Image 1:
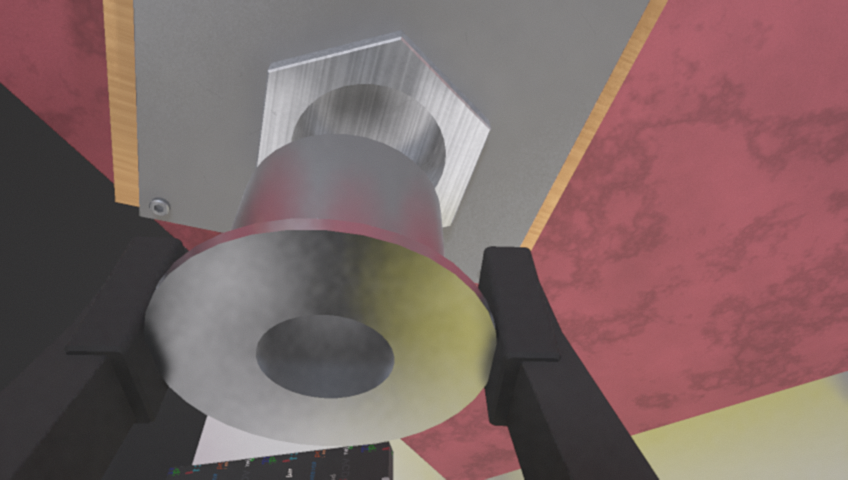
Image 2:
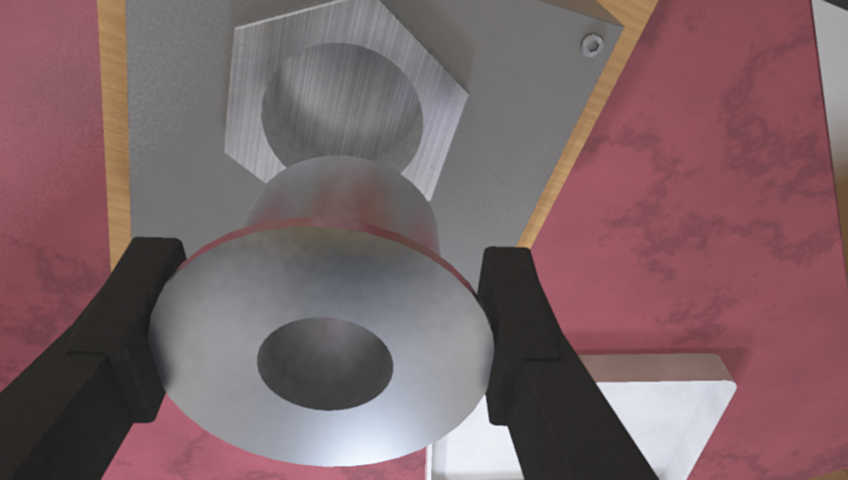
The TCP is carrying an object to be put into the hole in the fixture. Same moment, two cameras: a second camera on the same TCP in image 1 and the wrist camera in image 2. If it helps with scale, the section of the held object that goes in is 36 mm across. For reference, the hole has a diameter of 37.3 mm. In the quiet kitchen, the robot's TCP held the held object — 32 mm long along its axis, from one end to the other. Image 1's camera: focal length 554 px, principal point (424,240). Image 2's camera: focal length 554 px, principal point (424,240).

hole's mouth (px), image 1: (369,157)
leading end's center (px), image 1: (343,219)
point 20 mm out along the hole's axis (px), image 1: (364,205)
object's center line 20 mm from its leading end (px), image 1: (333,299)
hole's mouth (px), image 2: (343,124)
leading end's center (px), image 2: (344,241)
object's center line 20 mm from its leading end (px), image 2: (333,312)
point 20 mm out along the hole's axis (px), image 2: (334,166)
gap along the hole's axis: 34.9 mm
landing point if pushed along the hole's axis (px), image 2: (356,153)
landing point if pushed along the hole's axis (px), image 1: (356,128)

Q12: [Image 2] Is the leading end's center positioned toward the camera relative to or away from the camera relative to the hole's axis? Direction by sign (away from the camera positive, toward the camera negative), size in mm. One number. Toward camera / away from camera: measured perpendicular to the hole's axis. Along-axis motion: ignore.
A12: 7.0

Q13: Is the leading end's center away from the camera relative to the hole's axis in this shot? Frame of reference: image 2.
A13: yes

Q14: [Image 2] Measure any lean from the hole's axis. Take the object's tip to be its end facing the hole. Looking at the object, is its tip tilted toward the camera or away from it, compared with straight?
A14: away

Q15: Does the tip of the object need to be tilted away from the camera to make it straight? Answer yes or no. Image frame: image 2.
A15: no

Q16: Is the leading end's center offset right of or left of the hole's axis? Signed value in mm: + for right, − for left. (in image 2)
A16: 4.2

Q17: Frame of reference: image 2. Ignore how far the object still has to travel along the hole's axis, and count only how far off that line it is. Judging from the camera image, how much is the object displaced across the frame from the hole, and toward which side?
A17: 4.2 mm toward the right
